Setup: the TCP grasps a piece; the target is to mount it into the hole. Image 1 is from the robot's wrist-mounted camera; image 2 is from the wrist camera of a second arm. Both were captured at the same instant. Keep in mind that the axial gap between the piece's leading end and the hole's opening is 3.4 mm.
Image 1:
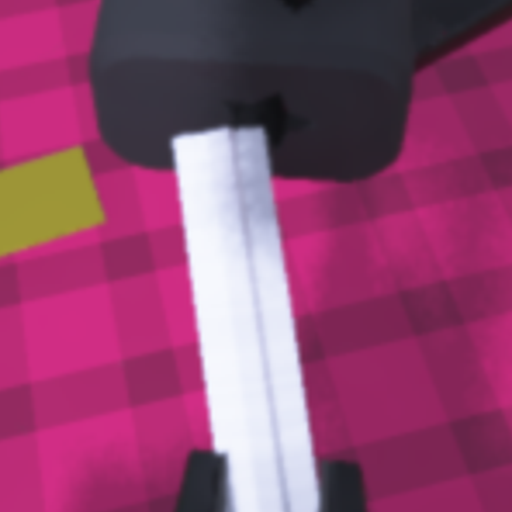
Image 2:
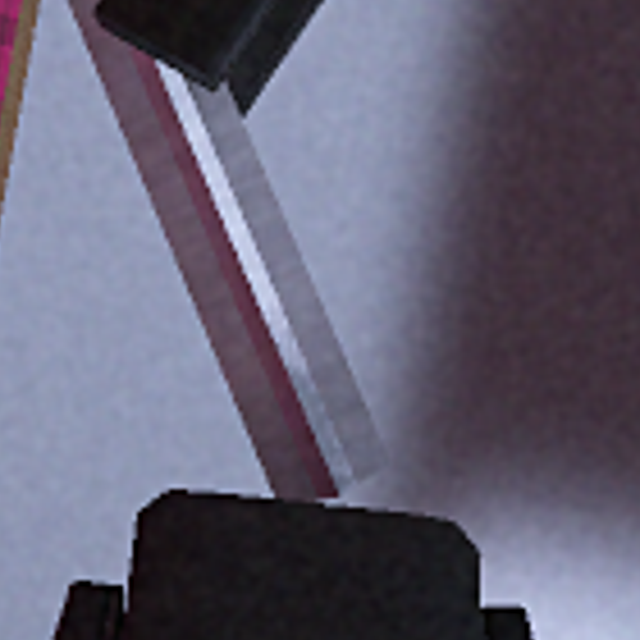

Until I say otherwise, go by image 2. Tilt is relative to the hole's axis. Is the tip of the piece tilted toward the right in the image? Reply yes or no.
yes
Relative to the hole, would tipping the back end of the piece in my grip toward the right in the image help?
Yes
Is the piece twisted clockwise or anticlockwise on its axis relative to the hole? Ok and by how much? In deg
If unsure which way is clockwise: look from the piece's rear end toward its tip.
3° anticlockwise
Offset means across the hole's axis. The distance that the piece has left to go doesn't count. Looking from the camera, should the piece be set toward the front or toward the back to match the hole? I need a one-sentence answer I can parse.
It should be set toward the front.
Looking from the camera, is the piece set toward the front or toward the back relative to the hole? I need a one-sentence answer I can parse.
It is set toward the back.
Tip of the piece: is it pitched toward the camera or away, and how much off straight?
Away, 12°
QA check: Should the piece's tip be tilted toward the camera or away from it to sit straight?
The tip should be tilted 12° toward the camera.
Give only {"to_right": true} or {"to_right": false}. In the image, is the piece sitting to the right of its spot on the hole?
{"to_right": true}
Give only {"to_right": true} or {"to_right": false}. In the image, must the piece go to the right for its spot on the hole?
{"to_right": false}
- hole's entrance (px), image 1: [263, 121]
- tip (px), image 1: [215, 135]
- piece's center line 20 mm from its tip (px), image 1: [237, 289]
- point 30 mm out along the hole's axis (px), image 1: [247, 330]
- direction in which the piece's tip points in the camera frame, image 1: [-0.14, -0.96, 0.22]
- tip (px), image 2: [336, 489]
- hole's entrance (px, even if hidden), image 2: [321, 519]
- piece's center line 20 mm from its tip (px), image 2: [257, 304]
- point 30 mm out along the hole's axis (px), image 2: [346, 218]
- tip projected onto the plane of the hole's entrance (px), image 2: [333, 525]
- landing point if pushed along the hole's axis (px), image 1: [217, 114]
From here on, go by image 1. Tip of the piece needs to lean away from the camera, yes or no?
Yes
